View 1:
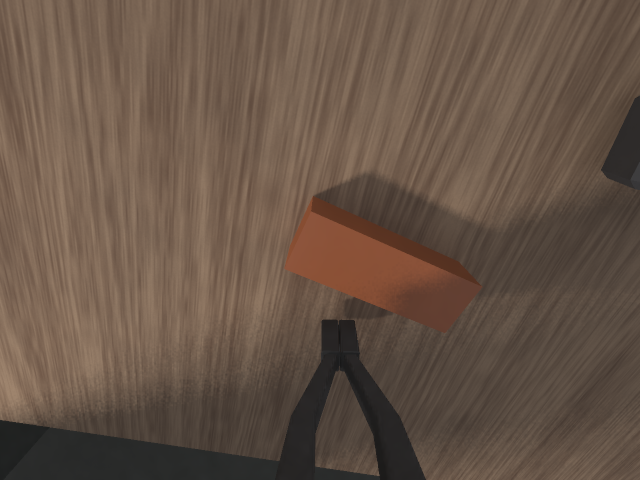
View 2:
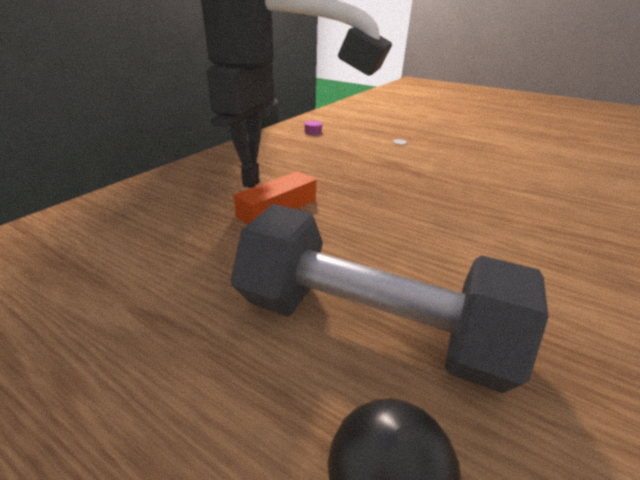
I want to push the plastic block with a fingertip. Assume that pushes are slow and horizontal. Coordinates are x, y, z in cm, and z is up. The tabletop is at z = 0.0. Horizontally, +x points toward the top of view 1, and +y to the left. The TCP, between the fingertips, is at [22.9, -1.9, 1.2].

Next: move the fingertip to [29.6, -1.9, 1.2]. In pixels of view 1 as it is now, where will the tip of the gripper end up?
[340, 207]

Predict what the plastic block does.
It slides, and turns clockwise by about 45° (seen from above).
